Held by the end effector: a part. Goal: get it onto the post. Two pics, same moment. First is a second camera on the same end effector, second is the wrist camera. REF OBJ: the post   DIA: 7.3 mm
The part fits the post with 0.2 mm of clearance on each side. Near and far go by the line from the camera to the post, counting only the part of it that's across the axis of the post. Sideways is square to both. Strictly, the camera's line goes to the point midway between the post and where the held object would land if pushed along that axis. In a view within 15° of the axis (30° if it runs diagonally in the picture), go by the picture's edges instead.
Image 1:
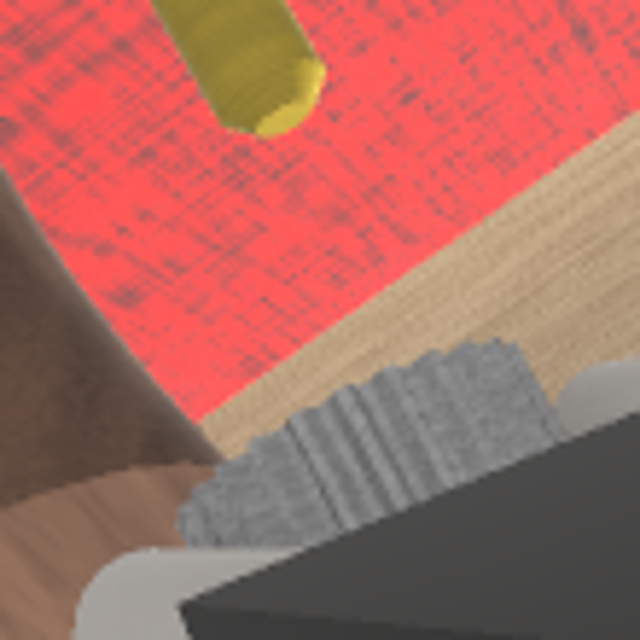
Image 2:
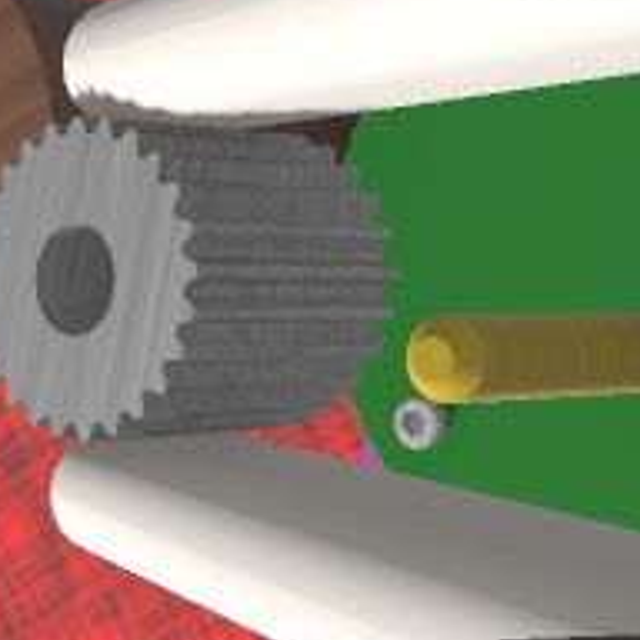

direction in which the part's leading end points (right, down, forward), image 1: [-0.41, -0.89, 0.21]
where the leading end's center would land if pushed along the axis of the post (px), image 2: (433, 283)
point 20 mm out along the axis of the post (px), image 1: (443, 403)
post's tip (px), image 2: (431, 359)
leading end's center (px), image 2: (269, 281)
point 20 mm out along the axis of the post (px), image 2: (267, 365)
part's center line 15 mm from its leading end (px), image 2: (125, 279)
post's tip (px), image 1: (285, 118)
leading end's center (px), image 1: (349, 440)
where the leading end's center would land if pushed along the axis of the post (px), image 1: (193, 150)
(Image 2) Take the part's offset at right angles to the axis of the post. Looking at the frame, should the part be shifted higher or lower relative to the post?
Lower
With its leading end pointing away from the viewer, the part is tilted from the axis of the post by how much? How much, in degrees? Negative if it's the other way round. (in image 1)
0
